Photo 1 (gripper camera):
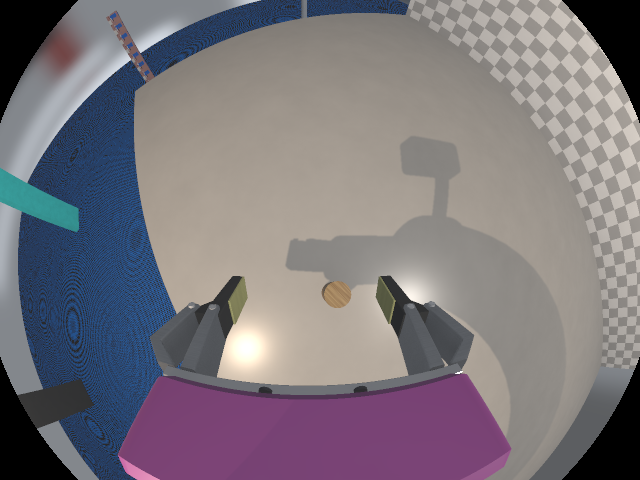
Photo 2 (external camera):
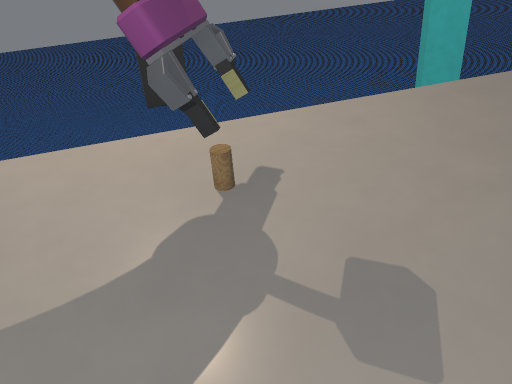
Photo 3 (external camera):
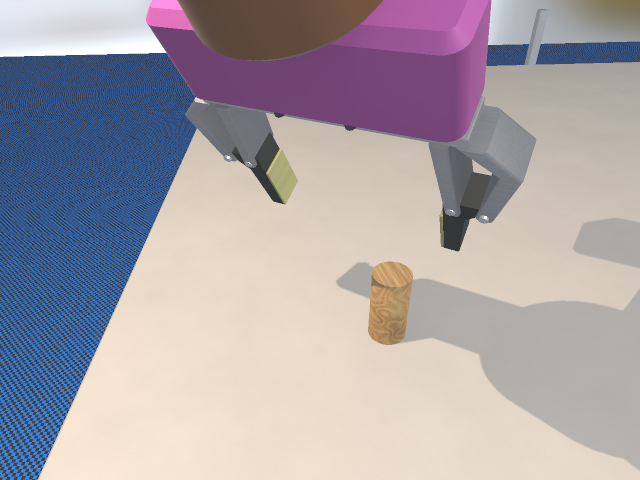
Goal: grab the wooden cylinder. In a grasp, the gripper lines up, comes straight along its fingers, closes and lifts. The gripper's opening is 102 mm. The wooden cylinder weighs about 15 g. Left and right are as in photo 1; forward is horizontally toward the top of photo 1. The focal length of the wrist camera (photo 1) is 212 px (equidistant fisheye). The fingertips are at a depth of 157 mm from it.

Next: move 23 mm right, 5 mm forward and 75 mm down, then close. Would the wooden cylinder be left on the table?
No
